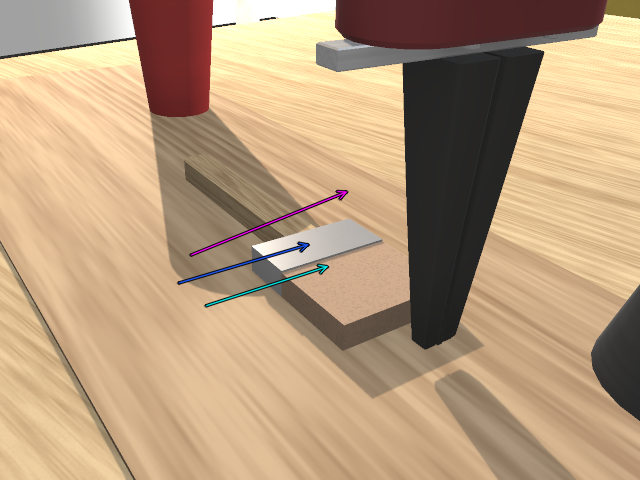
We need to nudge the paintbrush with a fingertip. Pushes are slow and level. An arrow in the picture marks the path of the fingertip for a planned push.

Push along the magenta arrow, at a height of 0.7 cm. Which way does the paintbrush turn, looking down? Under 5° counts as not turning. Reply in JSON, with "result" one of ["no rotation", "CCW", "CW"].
{"result": "CW"}
